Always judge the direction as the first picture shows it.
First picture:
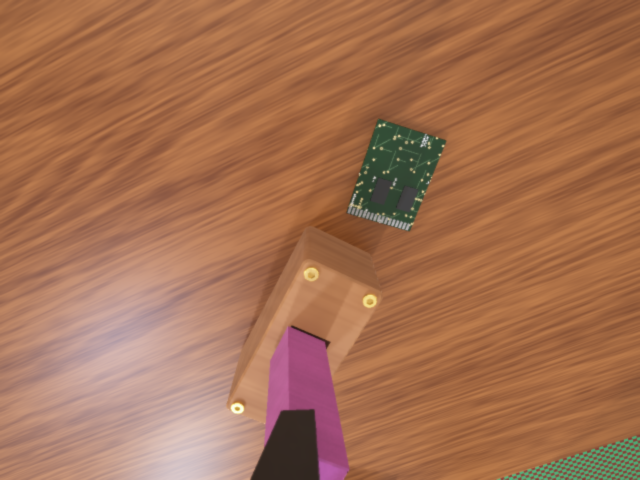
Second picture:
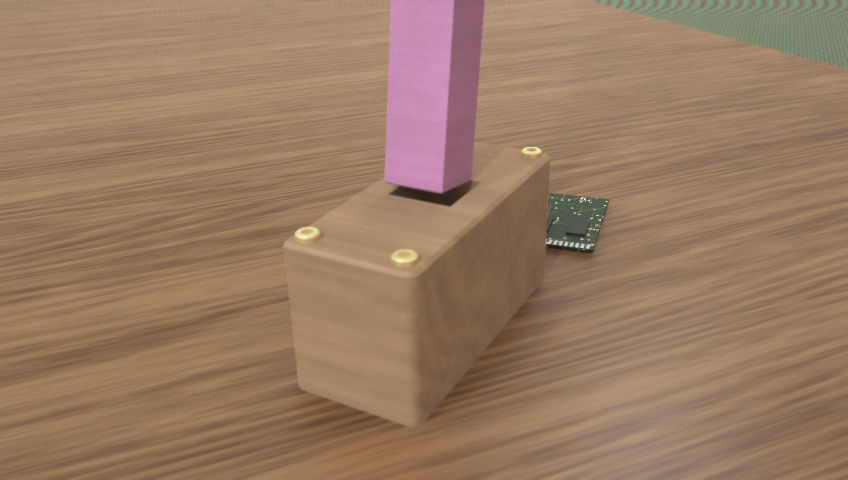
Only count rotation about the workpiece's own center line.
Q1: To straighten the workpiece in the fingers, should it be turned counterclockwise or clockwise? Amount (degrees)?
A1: counterclockwise, 31.6°
